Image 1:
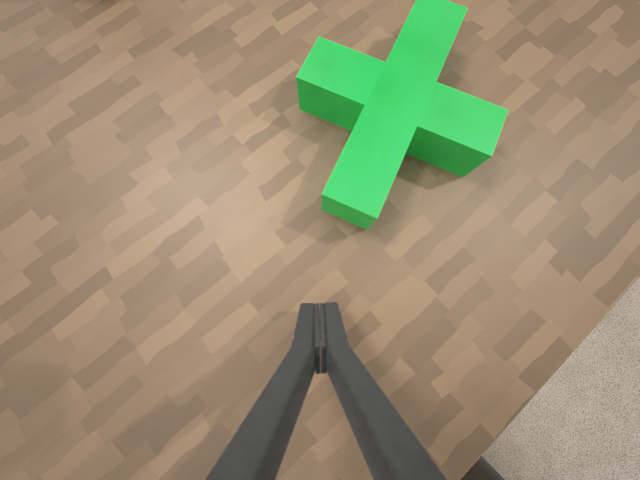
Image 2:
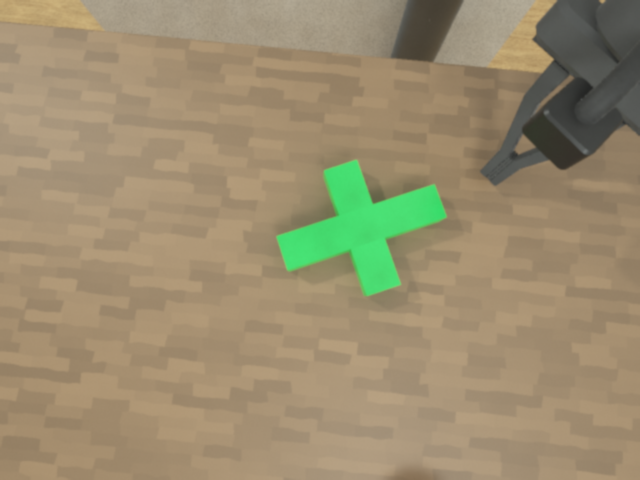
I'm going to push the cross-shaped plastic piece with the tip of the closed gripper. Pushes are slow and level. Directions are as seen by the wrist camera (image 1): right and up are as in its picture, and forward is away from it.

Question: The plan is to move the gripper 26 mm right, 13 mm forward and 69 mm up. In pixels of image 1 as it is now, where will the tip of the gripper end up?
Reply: [368, 179]

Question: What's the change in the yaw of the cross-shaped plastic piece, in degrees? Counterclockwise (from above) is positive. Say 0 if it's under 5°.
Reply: 0

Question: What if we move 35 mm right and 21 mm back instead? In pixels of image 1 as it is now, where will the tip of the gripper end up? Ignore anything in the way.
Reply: [407, 331]
